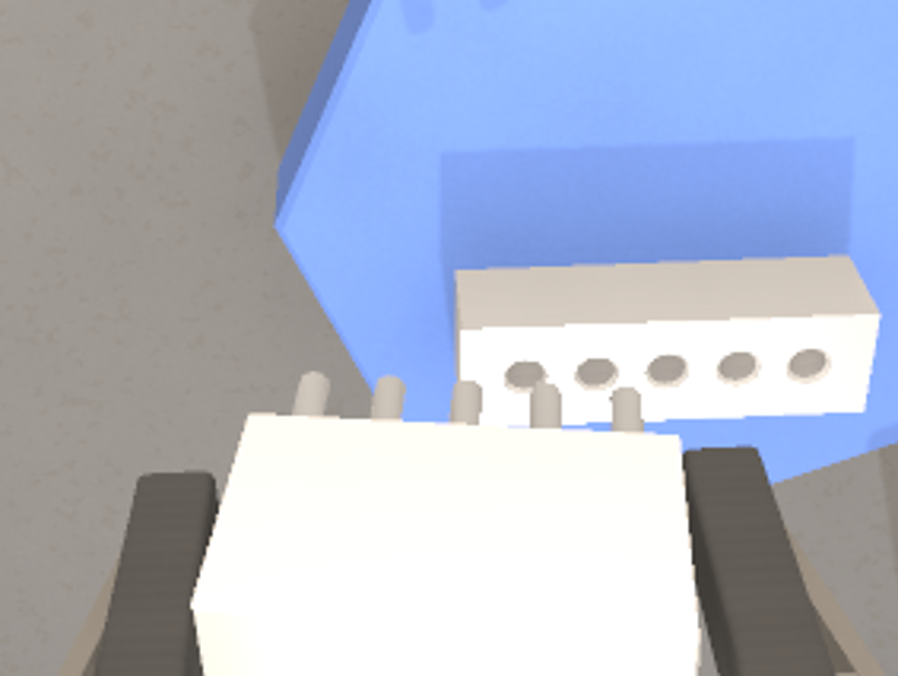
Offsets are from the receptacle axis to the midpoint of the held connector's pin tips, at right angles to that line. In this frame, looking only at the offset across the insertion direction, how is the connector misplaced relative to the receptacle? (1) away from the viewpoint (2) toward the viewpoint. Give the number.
2

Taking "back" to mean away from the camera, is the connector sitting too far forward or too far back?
too far forward

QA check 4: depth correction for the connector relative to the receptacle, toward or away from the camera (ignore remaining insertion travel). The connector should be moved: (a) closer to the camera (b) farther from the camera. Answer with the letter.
b

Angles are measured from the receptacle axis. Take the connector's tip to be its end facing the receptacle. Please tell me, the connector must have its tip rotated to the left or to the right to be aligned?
To the left.

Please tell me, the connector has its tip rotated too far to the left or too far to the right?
Too far to the right.

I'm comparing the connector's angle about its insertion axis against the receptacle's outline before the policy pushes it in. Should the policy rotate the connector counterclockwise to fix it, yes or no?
No.

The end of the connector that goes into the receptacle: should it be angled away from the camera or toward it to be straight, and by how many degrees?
Toward the camera, 3.1°

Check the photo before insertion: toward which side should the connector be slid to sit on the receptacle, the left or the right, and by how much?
The right, 21.3 mm

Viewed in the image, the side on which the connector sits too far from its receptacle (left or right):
Left

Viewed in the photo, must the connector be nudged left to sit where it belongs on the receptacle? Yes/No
No
